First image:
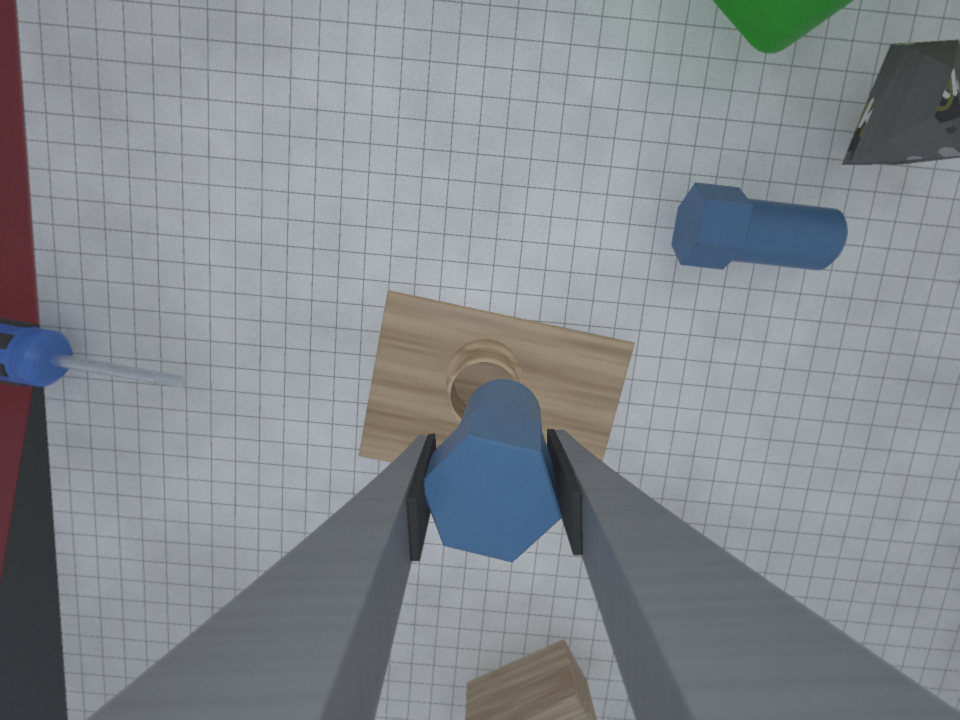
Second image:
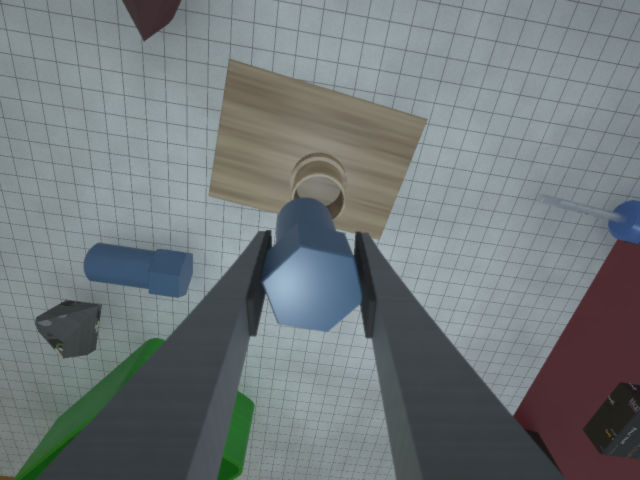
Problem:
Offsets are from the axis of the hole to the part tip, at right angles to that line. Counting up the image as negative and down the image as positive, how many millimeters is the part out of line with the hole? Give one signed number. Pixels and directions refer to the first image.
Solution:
-1 mm
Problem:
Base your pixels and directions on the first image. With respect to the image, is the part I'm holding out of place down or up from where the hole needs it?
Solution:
up
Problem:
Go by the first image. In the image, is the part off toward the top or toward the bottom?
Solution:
Top
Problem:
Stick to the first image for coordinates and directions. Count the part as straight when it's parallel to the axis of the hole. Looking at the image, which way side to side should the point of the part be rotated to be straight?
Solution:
Left
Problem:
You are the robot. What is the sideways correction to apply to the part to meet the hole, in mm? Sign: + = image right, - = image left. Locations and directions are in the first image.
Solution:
-6 mm
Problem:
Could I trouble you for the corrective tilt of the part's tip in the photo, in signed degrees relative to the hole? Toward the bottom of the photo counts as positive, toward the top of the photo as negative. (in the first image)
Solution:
+3°
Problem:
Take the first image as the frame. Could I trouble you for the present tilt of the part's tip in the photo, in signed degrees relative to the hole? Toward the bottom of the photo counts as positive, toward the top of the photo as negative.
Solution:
-3°
